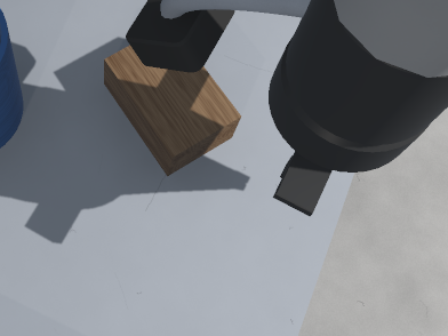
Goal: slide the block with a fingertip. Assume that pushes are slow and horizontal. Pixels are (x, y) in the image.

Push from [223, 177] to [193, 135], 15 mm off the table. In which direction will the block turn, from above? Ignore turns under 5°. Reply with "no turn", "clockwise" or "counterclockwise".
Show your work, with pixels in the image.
In the image, it goes mostly up.
The center of mass is at [169, 99].
The push's line passes through the center of mass.
Pushing up, through the center of mass, slides it with almost no turn.
Answer: no turn
